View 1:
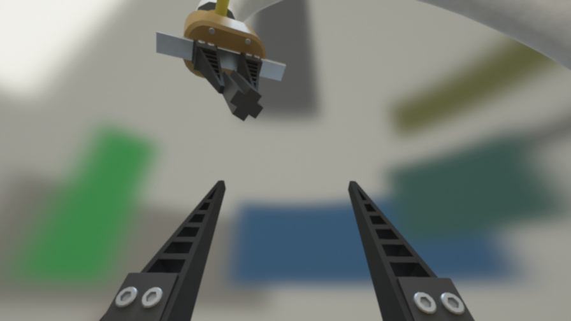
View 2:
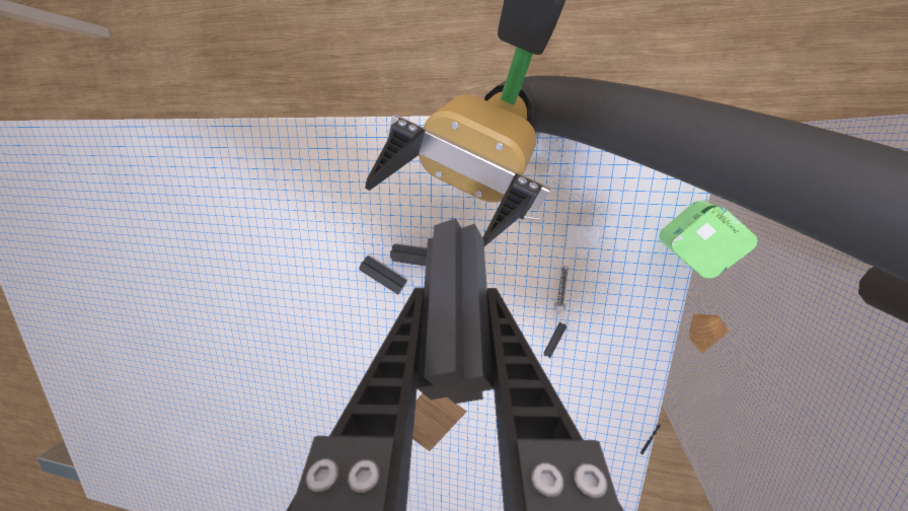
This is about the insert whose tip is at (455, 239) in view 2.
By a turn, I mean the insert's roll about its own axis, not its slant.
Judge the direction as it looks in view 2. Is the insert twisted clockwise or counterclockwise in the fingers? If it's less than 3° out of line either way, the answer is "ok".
counterclockwise
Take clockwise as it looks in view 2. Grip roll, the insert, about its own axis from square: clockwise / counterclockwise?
counterclockwise
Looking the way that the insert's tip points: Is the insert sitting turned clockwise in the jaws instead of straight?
no
